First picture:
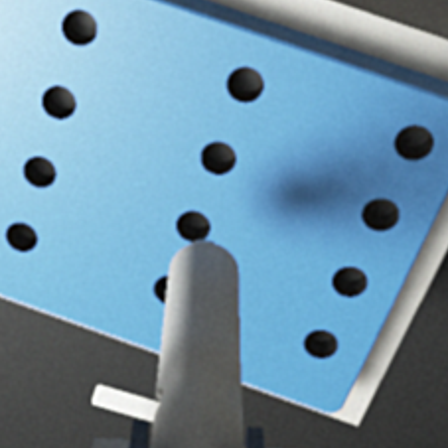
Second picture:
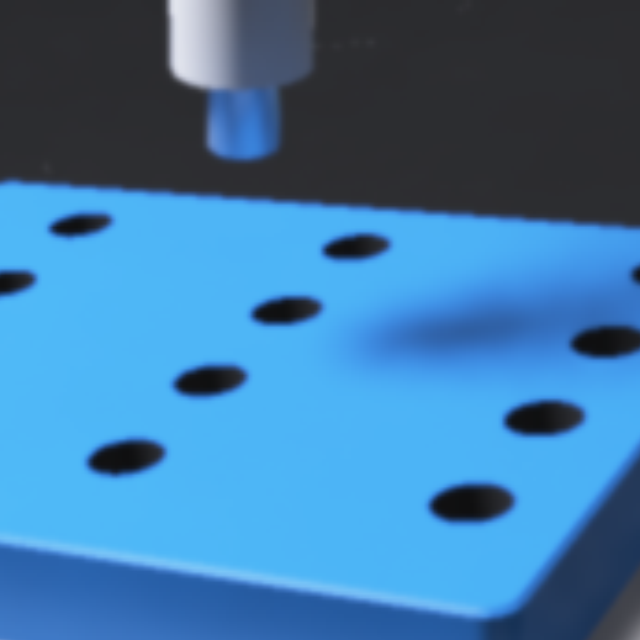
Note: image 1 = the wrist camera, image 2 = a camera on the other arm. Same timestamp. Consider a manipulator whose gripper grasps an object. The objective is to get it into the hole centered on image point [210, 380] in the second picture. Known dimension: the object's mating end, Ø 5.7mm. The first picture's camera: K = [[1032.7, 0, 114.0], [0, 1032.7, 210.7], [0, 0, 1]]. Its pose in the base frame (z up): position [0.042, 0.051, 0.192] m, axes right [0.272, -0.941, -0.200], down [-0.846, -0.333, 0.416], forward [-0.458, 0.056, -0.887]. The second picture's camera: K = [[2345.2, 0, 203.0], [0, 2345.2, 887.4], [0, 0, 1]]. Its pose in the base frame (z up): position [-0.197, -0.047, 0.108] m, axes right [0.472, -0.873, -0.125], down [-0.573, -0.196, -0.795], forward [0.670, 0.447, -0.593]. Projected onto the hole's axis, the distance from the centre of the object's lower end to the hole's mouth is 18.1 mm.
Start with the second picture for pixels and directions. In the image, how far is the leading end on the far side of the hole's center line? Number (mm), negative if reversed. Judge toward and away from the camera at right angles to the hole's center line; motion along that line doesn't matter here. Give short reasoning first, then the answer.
The second picture: leading end at (244, 146), hole at (210, 380)
The first picture: leading end at (204, 254), hole at (193, 226)
Let g be the gap along the axis, d the offset away from the second picture's camera, and s the offset to the right in the second picture
s ≈ 5.1 mm
In the second picture it looks 17.6 mm out along the axis: 0.91 g + 0.41 d - 0.01 s = 17.6
In the first picture it looks 3.7 mm out along the axis: 0.45 g - 0.79 d - 0.42 s = 3.7
Solving: g = 18.1 mm, d = 2.9 mm
=> 2.9
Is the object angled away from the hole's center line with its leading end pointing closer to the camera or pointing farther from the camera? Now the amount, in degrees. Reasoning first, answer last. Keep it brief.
Leading end at (244, 146)
10 mm back along its center line: (242, 17)
If it were straight, that would be at (229, 18)
The difference has a component of 1.0 px closer to the camera
At about 3.9 px/mm, that's 1.0 / 3.9 = 0.3 mm
Its rear end leans asin(0.3 / 10) = 2° that way, so its leading end points farther from the camera
=> Farther, 2°
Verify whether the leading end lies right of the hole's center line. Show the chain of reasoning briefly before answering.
Leading end at (244, 146), hole at (210, 380)
Gap along the axis ≈ 18.1 mm
Pushed straight in, it lands at (269, 357)
Its miss has a component of 61.0 px right
Scale that way ≈ 11.99 px/mm
Offset = 61.0 / 11.99 = 5.1 mm
=> Yes
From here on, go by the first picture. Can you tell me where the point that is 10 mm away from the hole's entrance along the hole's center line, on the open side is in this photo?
(185, 251)
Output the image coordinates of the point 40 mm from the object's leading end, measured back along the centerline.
(198, 398)
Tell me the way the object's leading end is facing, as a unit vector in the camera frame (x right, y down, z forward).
[0.10, -0.42, 0.90]
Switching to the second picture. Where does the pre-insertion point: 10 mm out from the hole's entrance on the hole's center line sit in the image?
(195, 265)
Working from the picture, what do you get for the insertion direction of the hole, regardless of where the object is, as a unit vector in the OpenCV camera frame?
[0.13, 0.80, 0.59]
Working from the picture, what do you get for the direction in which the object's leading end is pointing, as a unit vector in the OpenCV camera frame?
[0.02, 0.79, 0.61]
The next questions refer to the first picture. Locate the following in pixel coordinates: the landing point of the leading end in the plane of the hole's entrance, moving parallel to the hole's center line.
(217, 208)
